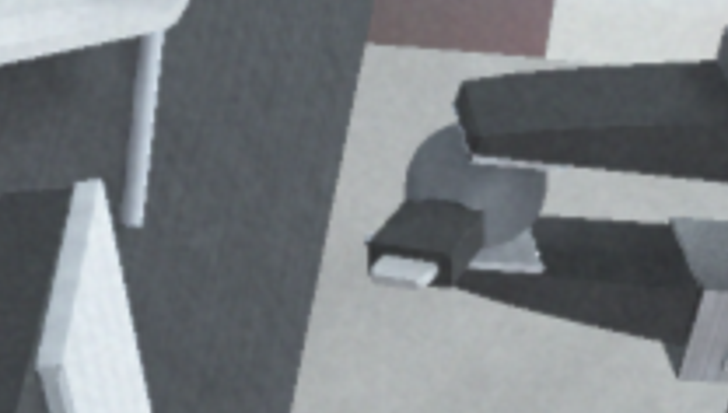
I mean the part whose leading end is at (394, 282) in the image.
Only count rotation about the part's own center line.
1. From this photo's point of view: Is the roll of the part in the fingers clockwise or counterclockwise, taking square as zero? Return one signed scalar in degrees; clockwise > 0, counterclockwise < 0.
-13
